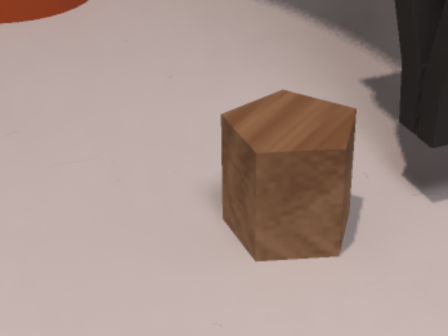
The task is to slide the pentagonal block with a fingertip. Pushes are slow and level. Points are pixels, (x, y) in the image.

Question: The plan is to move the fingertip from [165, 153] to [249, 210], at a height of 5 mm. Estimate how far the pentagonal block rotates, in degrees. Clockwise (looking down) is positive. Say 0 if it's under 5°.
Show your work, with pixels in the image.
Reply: In the image, it goes mostly right.
The center of mass is at [291, 176]. Projected to the push's height, it's at [289, 213].
The push's line passes below the center of mass.
Pushing right, below the center of mass, turns it counterclockwise.
Answer: -22
